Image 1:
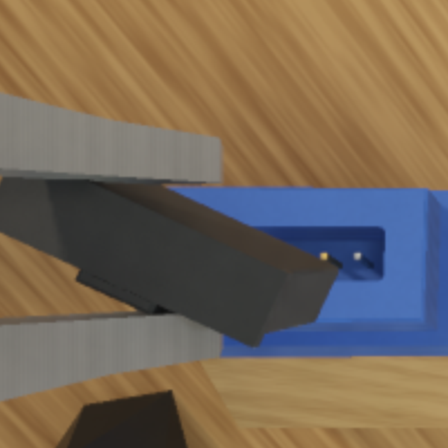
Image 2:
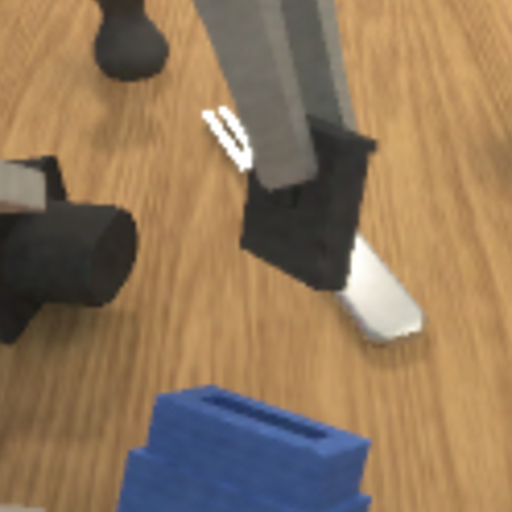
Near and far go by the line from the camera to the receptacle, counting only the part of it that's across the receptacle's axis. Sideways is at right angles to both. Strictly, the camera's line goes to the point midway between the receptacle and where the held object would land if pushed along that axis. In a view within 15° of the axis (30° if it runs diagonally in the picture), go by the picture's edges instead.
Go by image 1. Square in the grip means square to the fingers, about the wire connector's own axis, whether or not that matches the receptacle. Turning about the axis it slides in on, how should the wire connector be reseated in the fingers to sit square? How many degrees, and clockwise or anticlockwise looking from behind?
25 degrees anticlockwise

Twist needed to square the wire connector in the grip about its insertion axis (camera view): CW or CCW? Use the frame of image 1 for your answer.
CCW

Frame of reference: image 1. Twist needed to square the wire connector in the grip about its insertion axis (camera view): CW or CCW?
CCW

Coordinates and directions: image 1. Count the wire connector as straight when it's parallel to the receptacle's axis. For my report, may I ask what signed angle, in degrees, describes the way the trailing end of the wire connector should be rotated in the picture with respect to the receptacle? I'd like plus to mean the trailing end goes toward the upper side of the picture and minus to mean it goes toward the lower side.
+8°

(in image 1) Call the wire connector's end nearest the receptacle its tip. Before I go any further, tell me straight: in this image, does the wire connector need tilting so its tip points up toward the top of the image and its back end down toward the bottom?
No

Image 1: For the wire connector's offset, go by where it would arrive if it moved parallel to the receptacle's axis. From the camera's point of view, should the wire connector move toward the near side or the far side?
Toward the far side.

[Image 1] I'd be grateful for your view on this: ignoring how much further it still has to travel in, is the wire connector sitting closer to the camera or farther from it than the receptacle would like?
closer

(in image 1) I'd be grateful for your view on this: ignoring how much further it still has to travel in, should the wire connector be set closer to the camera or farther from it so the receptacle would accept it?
farther

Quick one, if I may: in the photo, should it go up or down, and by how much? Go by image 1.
Up, 3 mm

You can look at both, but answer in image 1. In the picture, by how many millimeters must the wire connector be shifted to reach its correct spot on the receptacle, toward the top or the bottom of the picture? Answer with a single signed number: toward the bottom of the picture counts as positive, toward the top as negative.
-3 mm

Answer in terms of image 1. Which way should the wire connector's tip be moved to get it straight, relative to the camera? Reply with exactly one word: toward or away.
toward

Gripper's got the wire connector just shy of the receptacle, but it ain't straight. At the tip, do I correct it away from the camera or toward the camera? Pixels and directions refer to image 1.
Toward

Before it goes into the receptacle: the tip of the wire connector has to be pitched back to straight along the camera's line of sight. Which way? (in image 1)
Toward the lens

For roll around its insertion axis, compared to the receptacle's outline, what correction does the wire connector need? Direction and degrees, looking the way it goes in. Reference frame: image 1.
Counterclockwise 25°
